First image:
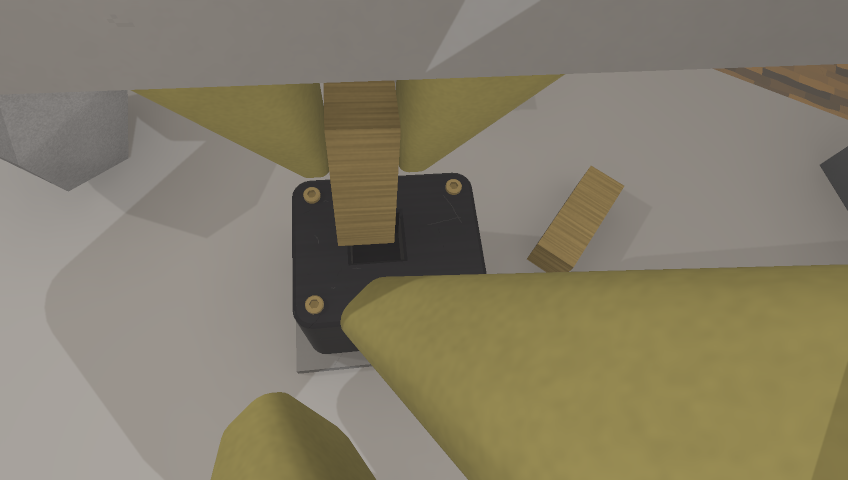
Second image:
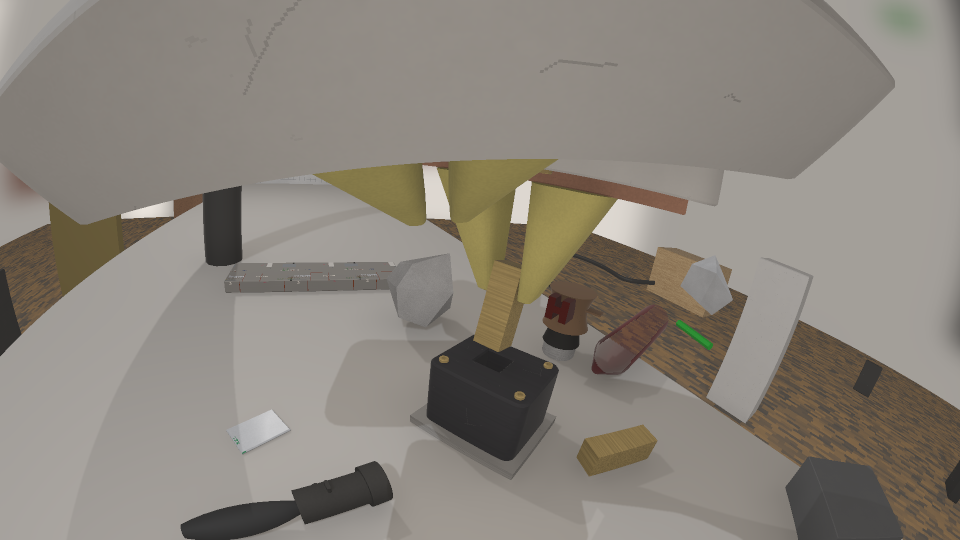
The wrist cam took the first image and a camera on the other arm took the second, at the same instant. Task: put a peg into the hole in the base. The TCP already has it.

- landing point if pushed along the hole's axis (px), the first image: [365, 234]
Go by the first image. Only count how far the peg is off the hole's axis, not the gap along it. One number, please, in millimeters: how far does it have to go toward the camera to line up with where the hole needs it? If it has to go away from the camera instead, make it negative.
+0.6 mm
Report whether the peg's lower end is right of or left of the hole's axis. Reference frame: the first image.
left
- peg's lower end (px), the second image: [492, 343]
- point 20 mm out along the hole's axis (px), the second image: [501, 321]
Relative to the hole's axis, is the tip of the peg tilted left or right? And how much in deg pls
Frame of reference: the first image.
left, 1°
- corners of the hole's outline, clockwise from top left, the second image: [474, 359], [489, 349], [513, 359], [499, 371]
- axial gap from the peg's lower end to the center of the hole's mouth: 0.77 cm
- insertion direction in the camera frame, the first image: [-0.08, 0.40, 0.91]
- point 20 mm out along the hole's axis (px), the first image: [374, 199]
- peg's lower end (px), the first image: [364, 221]
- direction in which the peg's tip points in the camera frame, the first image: [-0.08, 0.54, 0.83]
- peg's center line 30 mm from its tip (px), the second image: [510, 281]
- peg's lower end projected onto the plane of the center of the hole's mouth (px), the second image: [490, 357]
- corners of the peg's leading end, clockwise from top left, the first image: [336, 201], [389, 199], [394, 242], [338, 246]
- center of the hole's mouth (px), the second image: [494, 359]
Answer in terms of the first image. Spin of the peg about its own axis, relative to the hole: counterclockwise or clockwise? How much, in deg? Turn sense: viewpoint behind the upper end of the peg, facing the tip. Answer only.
0°
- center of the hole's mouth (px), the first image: [376, 236]
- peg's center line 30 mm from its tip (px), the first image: [361, 133]
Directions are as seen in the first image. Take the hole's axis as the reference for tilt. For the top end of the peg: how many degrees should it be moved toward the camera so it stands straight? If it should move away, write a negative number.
+9°
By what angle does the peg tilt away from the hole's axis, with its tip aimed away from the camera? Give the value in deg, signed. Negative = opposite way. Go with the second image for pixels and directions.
-8
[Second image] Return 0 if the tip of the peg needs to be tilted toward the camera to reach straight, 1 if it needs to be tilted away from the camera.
1
